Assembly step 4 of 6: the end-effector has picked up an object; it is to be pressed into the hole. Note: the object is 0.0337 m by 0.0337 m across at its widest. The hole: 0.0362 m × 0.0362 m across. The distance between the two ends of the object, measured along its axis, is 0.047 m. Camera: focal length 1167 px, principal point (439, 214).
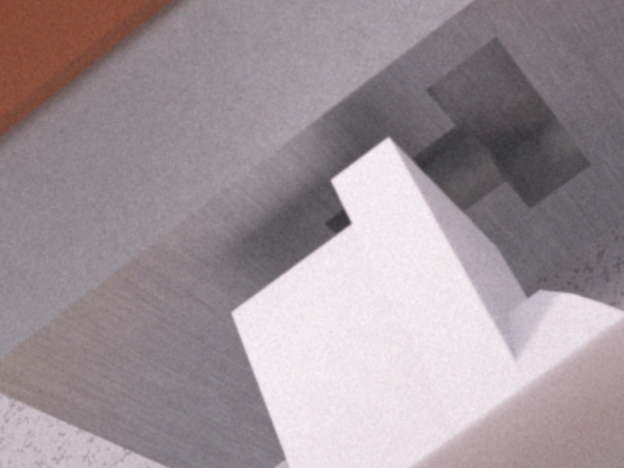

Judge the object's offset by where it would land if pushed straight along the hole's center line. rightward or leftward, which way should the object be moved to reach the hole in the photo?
rightward
